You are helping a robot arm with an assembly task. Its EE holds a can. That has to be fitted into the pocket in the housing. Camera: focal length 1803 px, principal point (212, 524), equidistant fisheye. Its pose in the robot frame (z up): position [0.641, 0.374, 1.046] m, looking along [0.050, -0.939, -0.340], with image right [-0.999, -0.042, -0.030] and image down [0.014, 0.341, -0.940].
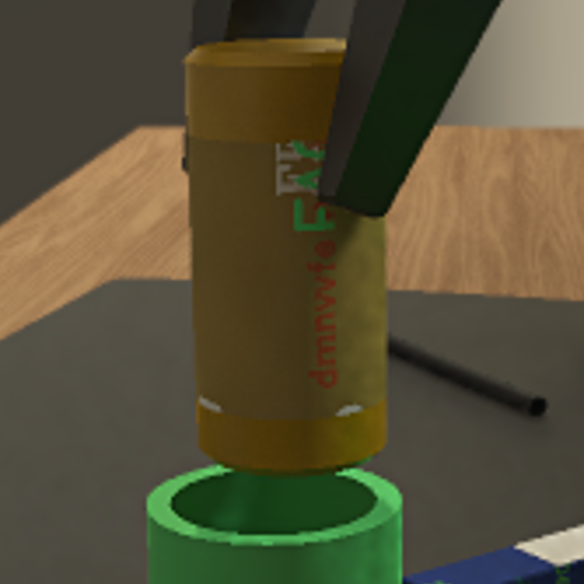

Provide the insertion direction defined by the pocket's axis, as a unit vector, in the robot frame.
[0.00, 0.00, -1.00]
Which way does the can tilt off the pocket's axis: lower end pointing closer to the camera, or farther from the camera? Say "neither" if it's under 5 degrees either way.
neither
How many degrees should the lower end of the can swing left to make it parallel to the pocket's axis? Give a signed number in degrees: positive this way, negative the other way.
0
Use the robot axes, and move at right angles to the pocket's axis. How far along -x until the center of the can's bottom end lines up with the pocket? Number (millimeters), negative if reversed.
-3
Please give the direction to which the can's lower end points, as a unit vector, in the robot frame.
[0.00, 0.00, -1.00]
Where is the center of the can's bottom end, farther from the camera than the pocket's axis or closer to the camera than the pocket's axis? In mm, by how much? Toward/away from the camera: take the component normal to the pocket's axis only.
3 mm farther
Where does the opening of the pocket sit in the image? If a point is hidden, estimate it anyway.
(273, 499)
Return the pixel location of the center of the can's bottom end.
(292, 450)
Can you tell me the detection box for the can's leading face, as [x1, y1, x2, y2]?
[209, 426, 375, 477]
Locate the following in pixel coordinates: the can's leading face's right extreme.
(375, 449)
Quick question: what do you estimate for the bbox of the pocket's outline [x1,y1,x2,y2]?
[171, 467, 377, 535]
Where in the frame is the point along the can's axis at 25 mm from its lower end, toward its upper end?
(289, 315)
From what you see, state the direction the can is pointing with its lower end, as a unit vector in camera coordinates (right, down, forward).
[0.03, 0.94, 0.34]
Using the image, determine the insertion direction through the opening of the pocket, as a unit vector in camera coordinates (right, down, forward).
[0.03, 0.94, 0.34]
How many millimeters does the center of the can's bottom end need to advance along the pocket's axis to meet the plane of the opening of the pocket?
8 mm
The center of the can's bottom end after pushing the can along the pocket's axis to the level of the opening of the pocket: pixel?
(292, 494)
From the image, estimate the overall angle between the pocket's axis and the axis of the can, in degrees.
0
